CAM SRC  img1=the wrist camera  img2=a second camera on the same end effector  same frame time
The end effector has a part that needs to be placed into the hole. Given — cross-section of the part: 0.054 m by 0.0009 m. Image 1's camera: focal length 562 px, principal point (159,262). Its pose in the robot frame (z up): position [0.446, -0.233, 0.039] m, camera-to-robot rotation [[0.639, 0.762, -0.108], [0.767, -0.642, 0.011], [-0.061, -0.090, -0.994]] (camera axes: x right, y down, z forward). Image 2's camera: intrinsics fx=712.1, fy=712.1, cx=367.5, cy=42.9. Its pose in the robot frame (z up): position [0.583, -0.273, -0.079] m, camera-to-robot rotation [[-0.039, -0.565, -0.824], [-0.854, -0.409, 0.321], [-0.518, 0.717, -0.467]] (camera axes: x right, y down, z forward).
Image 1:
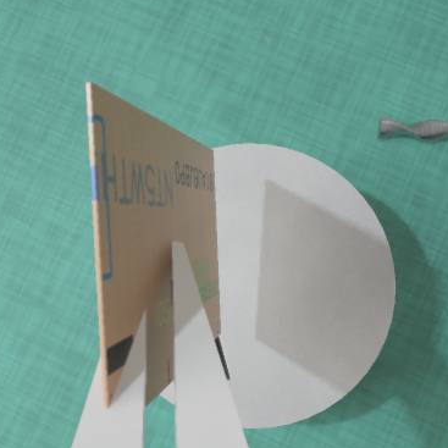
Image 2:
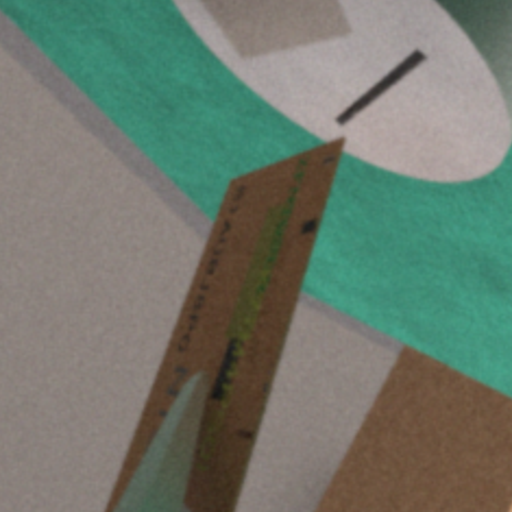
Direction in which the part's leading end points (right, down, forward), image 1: [0.30, -0.07, 0.95]
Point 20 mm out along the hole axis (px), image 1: (205,295)
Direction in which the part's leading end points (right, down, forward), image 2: [0.25, -0.82, 0.51]
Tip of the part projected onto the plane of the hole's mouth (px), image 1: (213,250)
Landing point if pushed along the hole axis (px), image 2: (330,92)
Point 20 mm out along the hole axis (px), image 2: (324,163)

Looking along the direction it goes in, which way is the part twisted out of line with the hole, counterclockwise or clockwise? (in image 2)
It's twisted 13.6° clockwise out of line.
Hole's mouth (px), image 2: (373,93)
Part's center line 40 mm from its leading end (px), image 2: (219,341)
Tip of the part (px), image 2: (281,160)
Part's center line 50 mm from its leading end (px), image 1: (167,252)

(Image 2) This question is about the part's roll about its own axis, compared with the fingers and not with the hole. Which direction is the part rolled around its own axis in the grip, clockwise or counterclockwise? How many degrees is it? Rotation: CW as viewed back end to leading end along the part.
Counterclockwise, 2.9 degrees

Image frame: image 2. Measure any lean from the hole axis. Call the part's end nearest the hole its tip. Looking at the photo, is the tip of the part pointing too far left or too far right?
It's pointing too far left.

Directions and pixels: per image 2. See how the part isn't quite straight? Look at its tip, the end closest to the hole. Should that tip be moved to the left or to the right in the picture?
Right
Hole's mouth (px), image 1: (204,297)
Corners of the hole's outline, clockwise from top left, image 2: (333,119), (416,49), (426,57), (341,125)
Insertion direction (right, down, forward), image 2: [0.52, -0.72, 0.47]
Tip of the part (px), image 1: (216,242)

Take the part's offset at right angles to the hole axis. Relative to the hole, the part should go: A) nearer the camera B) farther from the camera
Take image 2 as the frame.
A

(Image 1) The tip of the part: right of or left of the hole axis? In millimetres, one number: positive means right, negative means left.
3.1
